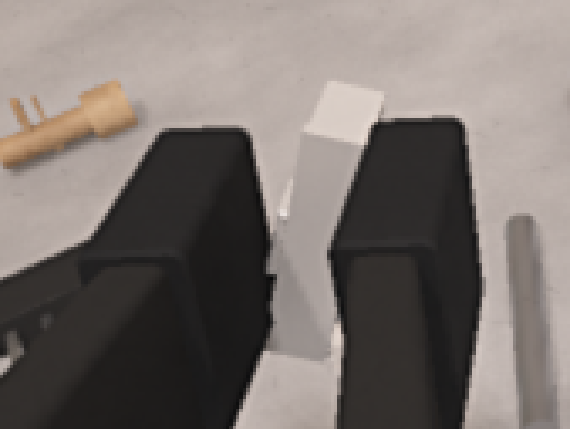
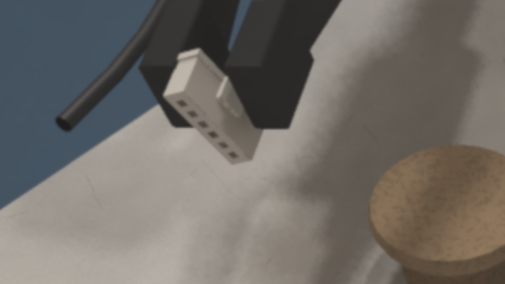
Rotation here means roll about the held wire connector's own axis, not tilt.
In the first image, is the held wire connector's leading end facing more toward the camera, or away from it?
away

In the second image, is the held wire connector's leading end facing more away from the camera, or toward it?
toward

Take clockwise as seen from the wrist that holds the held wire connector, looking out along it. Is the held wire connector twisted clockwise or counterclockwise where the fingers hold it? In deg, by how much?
clockwise, 17.6°
